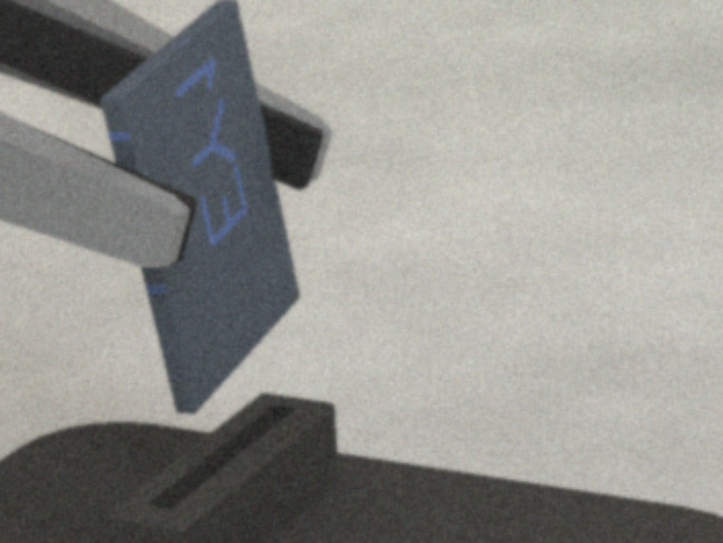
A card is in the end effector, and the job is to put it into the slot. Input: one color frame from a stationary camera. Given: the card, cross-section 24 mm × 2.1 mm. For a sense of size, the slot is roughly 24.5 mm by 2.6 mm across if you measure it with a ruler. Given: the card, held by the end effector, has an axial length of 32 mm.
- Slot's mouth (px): [224, 455]
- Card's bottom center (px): [240, 354]
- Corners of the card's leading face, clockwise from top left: [282, 298], [300, 298], [196, 415], [176, 414]
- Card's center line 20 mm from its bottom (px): [198, 166]
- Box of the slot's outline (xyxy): [146, 405, 296, 509]
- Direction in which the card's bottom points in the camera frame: [0.24, 0.87, 0.44]
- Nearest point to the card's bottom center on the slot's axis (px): [219, 398]
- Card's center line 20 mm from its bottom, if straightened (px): [226, 157]
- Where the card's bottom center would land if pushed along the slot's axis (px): [245, 409]
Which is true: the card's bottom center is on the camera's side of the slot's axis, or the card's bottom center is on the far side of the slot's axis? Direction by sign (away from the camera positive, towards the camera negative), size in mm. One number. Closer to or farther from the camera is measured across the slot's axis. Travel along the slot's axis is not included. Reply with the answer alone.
10.6
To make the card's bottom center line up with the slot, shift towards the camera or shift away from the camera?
Towards
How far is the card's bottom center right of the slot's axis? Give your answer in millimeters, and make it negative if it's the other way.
2.3
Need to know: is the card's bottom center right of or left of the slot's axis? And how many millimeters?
2.3 mm right
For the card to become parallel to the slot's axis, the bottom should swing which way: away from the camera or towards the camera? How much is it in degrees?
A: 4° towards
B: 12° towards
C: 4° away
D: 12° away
A
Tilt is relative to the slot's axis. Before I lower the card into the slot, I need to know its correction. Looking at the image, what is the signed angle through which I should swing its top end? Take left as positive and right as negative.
-8°
